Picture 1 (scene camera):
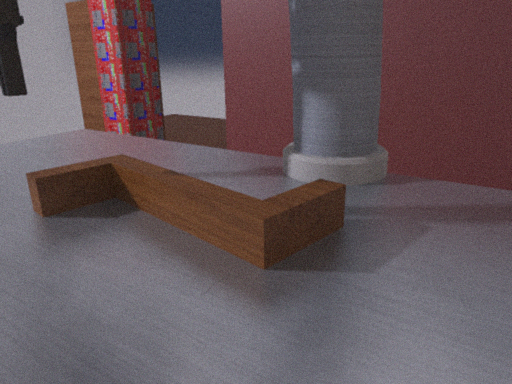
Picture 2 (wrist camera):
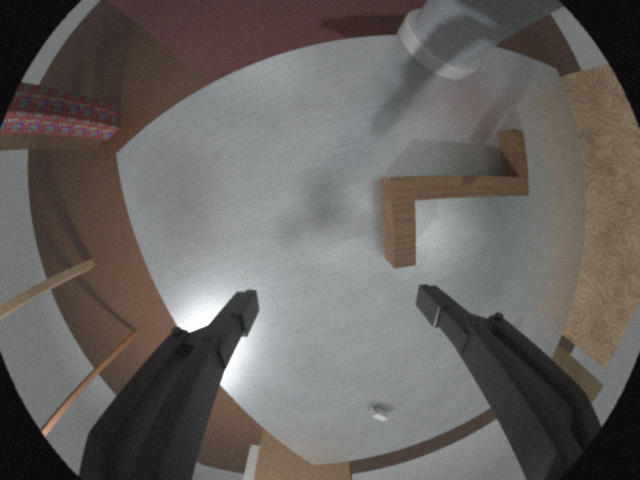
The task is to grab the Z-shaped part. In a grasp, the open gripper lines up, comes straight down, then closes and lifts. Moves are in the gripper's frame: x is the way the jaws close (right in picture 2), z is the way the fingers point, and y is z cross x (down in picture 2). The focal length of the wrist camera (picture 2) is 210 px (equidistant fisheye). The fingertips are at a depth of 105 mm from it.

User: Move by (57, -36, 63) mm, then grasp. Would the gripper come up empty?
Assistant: No.
